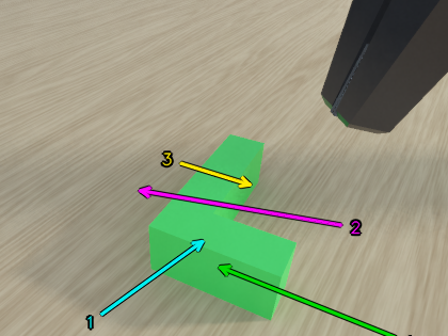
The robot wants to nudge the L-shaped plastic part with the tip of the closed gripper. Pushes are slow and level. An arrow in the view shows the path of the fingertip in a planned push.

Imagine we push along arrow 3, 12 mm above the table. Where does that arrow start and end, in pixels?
From (181, 163) to (249, 184)

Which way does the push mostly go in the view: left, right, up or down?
right

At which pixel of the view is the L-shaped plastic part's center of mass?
(220, 217)

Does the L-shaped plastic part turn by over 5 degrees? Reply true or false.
true
